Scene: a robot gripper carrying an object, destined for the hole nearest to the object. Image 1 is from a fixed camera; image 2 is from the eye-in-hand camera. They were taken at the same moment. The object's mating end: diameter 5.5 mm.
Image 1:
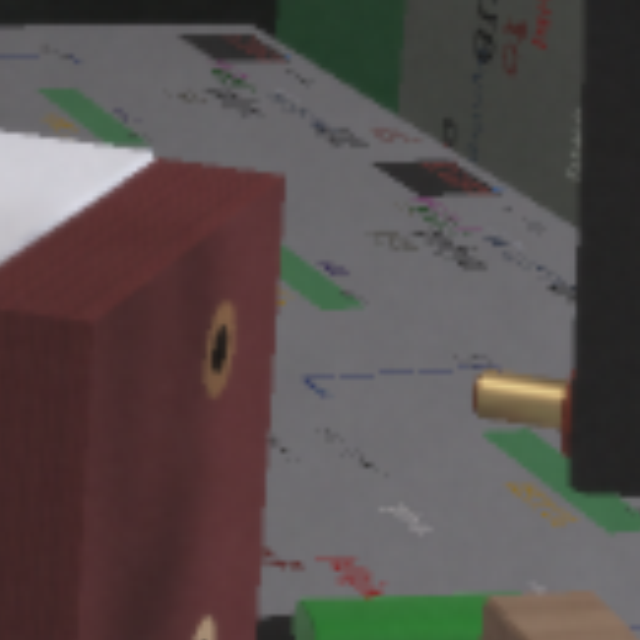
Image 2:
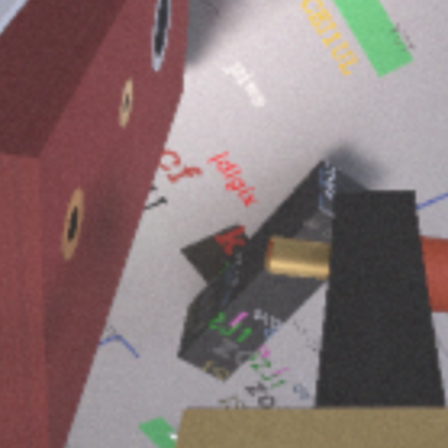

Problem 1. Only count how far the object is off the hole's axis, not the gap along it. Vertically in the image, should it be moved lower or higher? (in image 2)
Higher
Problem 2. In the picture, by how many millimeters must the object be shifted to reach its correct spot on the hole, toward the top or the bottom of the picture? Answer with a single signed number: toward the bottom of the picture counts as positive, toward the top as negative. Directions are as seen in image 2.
-0.8 mm
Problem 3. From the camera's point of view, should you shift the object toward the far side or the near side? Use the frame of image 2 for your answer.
The near side
